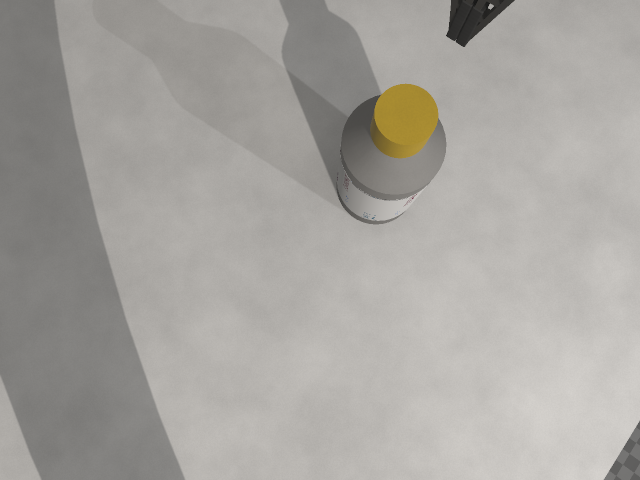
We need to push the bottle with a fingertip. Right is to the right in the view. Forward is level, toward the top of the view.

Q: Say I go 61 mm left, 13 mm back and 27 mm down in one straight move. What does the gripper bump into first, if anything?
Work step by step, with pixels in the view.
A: Path of the gripper's tip: (458, 36) to (331, 86)
Height above the table: 113 mm to 87 mm
Nothing is in the way.
Answer: Nothing
